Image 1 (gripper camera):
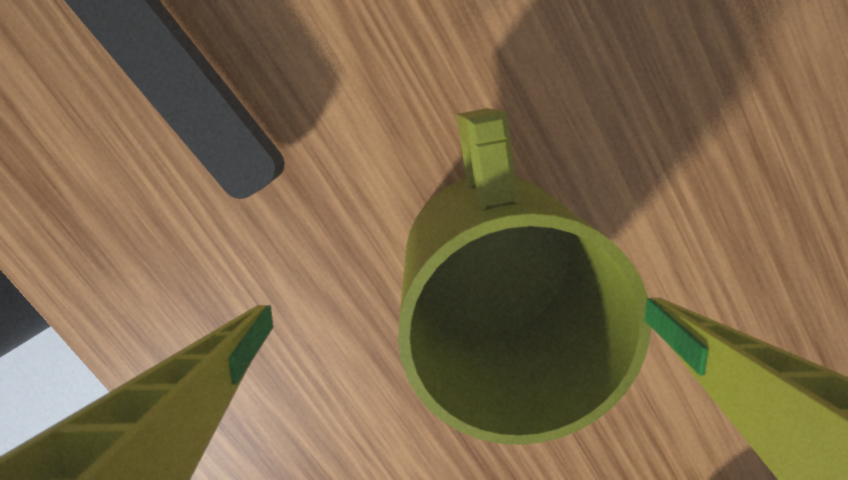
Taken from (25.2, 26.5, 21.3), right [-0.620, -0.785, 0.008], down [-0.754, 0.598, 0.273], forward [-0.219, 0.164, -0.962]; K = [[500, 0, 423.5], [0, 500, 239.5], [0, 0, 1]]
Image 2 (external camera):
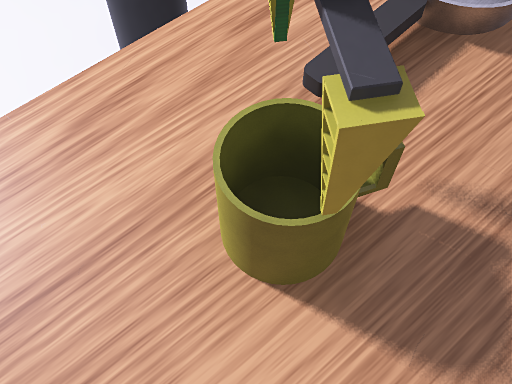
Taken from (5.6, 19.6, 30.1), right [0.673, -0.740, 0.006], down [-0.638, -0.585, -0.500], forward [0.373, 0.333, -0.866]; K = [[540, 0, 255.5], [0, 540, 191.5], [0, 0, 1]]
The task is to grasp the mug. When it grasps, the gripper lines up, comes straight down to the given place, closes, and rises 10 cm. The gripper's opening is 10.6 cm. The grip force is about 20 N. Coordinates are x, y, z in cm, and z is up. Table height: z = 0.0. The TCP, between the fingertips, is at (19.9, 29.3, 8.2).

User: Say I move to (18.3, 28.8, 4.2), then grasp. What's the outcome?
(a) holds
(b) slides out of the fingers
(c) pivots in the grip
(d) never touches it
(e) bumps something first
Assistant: a

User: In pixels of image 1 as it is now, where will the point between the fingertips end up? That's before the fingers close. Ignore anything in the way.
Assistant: (487, 290)

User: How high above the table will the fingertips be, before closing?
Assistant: 4.2 cm

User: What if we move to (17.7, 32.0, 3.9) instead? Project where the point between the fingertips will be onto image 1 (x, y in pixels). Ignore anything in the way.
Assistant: (428, 346)

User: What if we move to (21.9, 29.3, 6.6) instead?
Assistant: (415, 243)
